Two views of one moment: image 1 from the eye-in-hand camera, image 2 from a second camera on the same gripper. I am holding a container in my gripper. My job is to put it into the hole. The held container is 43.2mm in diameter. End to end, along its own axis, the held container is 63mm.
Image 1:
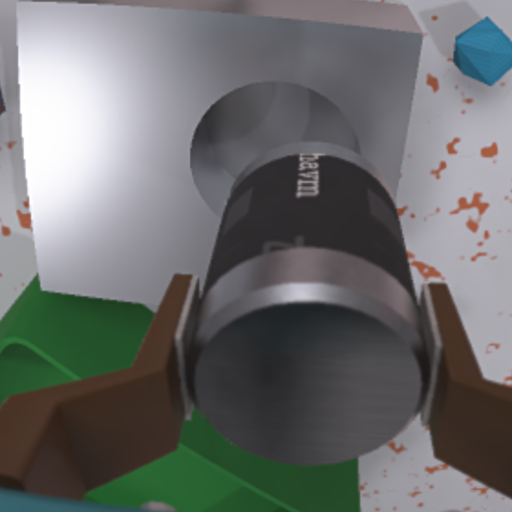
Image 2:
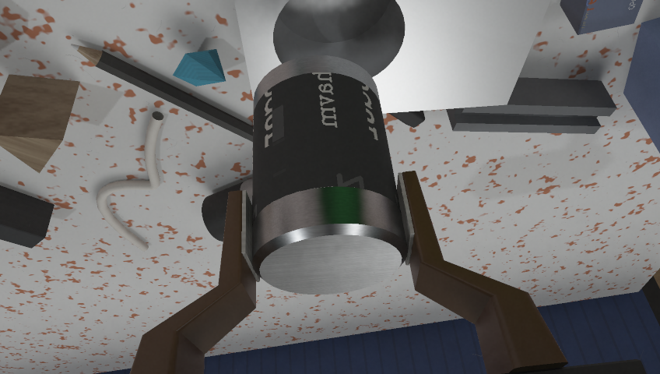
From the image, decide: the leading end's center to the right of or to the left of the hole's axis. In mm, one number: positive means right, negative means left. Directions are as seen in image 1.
11.2

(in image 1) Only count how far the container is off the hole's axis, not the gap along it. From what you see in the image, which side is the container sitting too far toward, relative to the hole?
The right

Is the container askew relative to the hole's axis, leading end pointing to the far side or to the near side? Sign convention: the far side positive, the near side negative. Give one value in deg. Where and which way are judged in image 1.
1

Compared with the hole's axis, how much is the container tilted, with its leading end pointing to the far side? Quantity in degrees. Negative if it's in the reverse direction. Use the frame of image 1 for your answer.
1

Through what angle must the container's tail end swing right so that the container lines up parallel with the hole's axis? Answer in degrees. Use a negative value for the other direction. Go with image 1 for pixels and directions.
0

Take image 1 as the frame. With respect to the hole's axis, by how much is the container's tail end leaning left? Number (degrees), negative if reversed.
0
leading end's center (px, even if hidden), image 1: (311, 217)
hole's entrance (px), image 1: (274, 163)
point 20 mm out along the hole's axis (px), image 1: (269, 195)
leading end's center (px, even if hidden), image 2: (316, 99)
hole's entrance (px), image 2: (339, 38)
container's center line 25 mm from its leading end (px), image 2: (321, 157)
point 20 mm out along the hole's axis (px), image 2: (344, 74)
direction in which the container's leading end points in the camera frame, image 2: [-0.08, -0.83, 0.55]
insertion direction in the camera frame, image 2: [-0.09, -0.82, 0.56]
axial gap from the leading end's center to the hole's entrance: 31.0 mm
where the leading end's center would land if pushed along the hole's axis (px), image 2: (310, 41)
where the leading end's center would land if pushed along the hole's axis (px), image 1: (313, 166)
